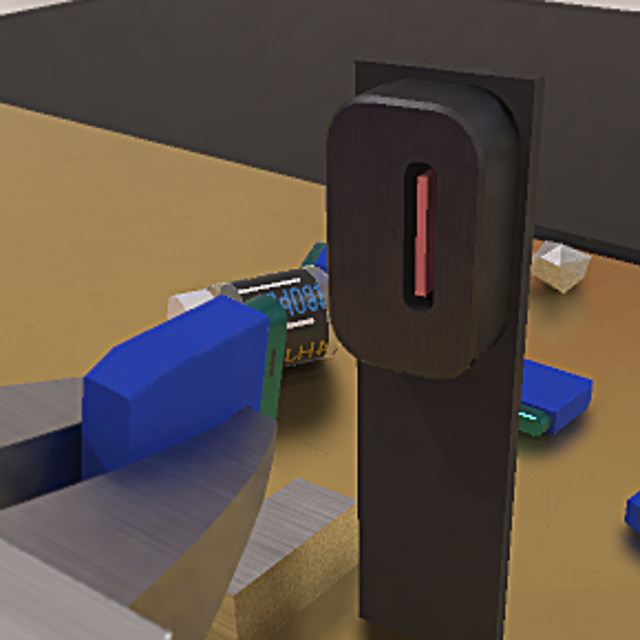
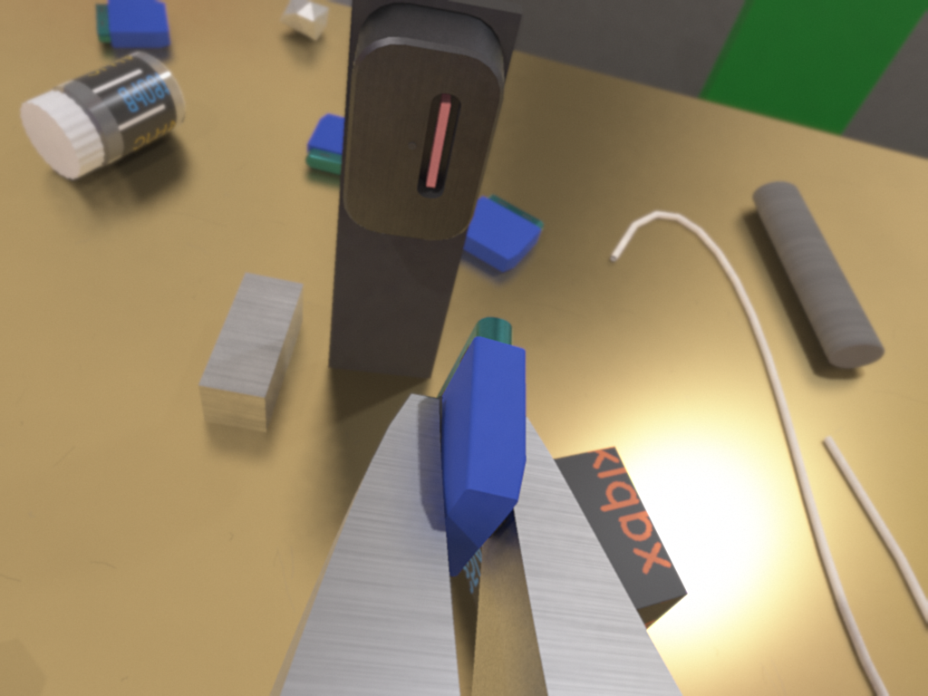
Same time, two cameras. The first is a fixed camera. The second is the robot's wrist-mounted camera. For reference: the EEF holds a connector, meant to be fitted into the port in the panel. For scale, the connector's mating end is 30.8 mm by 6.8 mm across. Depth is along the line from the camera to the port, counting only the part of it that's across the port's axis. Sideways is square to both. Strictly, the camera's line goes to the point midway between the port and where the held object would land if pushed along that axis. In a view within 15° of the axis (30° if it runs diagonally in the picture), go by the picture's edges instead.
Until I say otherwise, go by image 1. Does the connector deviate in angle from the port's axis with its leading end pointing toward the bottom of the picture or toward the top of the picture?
Down

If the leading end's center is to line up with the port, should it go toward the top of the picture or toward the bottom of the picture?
Up

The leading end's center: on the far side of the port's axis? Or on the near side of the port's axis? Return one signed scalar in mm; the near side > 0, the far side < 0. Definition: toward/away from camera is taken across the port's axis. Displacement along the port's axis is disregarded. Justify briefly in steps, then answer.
Image 1: leading end at (262, 385), port at (419, 239)
Image 2: leading end at (470, 368), port at (437, 149)
Let g be the gap along the axis, d the offset away from image 1's camera, and s the offset downward in image 1
s ≈ 5.1 mm
In image 1 it looks 32.1 mm out along the axis: 0.55 g + 0.83 d - 0.02 s = 32.1
In image 2 it looks 7.8 mm across the axis (right is positive): -0.83 d + 0.55 s = 7.8
Solving: g = 67.6 mm, d = -6.0 mm
So: 6.0

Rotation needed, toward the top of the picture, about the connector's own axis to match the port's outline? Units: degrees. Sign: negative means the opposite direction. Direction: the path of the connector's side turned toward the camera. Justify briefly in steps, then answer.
Across its leading end, its midline runs from (245, 376) to (280, 393)
Matched to the port, that would run from (245, 379) to (280, 390)
So it's rolled about 9° toward the bottom of the picture
So: 9
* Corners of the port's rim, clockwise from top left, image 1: (404, 159), (437, 165), (433, 314), (402, 307)
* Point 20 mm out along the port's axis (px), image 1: (369, 273)
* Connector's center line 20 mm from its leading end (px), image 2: (465, 457)
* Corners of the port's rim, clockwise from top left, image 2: (432, 91), (463, 96), (442, 199), (415, 195)
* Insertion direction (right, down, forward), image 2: [0.00, -0.78, 0.63]
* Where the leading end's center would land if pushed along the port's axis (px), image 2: (468, 154)
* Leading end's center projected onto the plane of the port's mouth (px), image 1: (454, 245)

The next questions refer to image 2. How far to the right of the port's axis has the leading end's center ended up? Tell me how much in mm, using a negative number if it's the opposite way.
7.7

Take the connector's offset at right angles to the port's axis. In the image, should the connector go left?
Yes

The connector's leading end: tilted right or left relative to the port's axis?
Right
